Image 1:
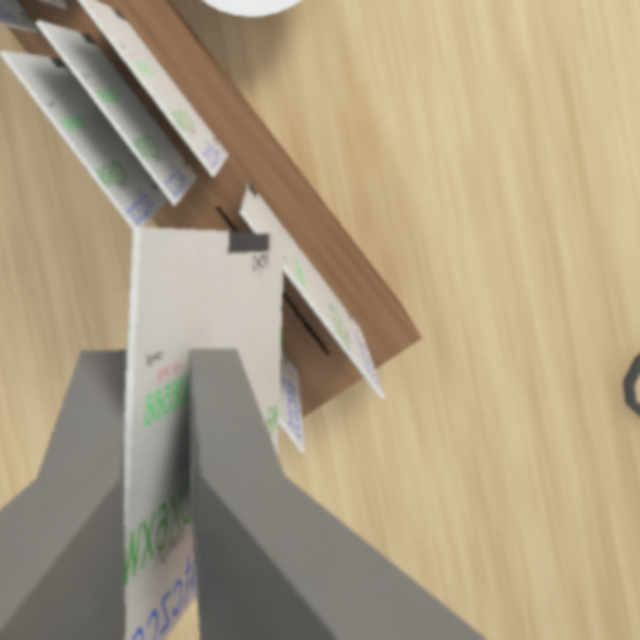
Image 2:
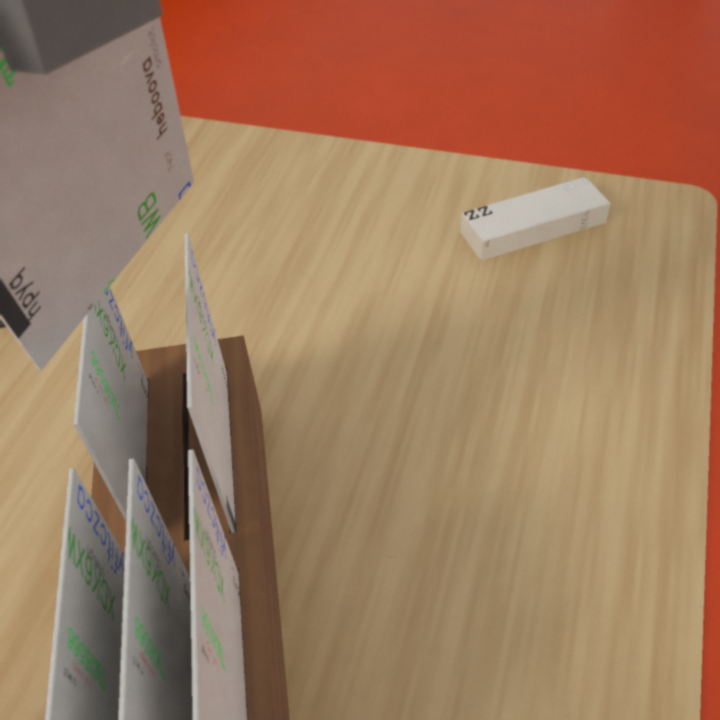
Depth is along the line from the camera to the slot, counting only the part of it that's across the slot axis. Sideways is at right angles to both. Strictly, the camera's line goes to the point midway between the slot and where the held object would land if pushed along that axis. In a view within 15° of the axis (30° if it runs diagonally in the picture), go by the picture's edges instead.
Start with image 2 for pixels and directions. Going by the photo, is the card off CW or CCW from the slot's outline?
It's off 37° CW.

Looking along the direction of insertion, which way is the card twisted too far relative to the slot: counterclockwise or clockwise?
clockwise

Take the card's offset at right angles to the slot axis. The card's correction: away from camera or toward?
Toward the camera.

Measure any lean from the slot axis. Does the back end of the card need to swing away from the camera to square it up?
Yes

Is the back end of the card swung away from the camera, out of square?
No

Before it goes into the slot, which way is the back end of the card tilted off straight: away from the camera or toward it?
The back end is tilted 16° toward the camera.
